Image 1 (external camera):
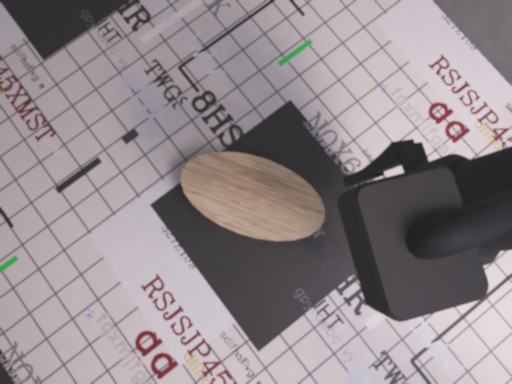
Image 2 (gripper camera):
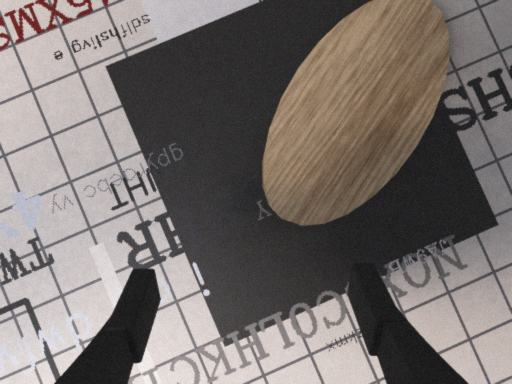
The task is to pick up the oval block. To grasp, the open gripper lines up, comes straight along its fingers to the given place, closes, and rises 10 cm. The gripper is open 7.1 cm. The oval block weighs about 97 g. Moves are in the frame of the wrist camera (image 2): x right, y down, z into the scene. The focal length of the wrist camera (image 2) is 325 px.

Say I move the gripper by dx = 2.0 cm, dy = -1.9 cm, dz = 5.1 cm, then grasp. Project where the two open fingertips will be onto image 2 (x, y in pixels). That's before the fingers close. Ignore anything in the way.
(225, 220) and (359, 216)

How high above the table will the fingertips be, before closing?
1.2 cm

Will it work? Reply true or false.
false
